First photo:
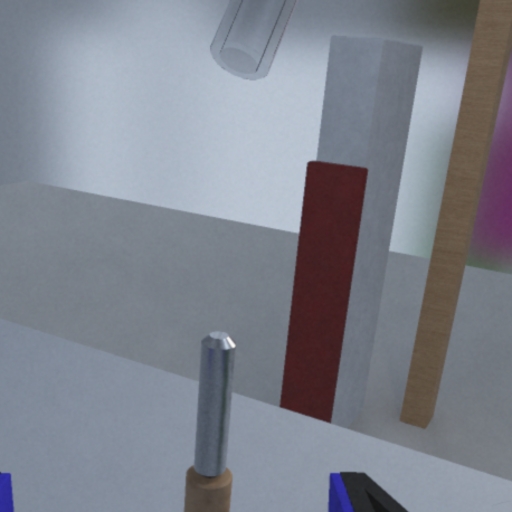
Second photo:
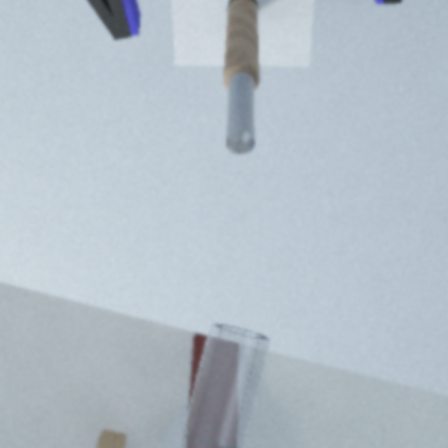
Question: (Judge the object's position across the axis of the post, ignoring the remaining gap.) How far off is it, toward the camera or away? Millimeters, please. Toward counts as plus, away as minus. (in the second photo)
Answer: -6.8 mm
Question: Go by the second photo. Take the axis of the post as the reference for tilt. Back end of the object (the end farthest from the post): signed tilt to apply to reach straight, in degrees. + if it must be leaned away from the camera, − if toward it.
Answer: -32°
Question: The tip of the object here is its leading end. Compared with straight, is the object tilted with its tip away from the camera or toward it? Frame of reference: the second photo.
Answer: It's tilted with its tip toward the camera.
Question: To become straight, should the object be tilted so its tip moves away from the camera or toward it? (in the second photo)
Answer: It should be tilted so its tip moves away from the camera.
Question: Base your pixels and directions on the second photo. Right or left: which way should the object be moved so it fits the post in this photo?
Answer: left
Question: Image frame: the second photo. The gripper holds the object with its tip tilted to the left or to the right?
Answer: The tip is tilted to the right.
